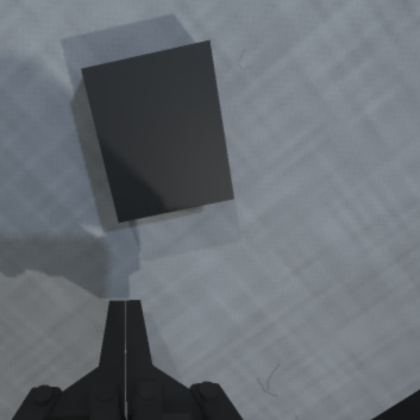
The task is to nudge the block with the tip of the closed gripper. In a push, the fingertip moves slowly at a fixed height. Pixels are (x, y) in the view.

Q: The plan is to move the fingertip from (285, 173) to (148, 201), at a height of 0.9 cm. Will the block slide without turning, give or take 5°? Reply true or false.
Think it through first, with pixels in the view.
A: In the view, it goes mostly left.
The center of mass is at (158, 130).
The push's line passes below the center of mass.
Pushing left, below the center of mass, turns it clockwise.
Answer: false
